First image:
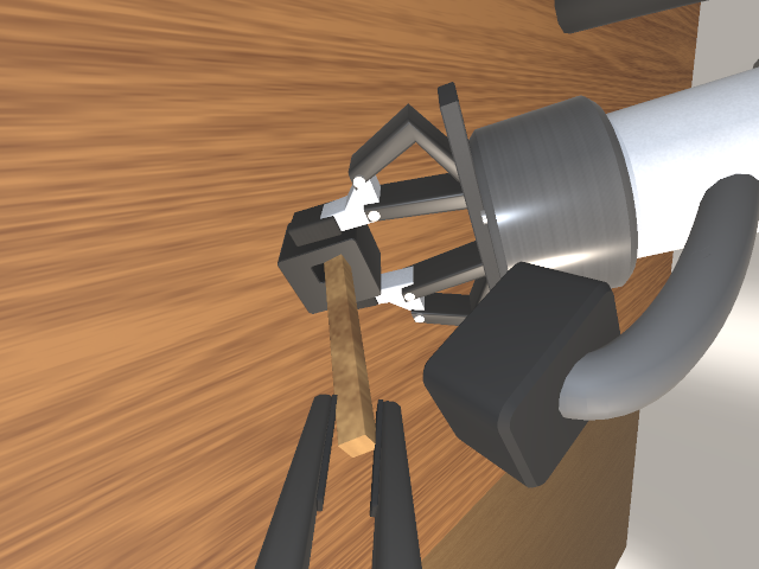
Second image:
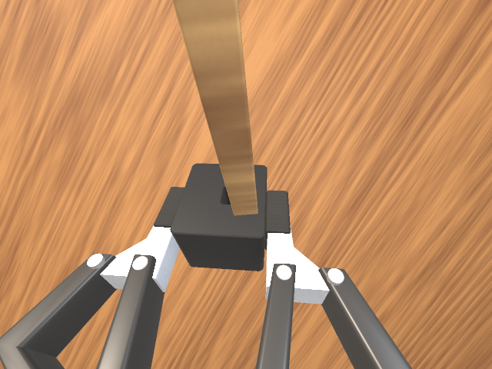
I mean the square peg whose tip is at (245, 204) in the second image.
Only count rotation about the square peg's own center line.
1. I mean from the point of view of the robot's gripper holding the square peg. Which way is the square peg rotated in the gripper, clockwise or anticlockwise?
Anticlockwise
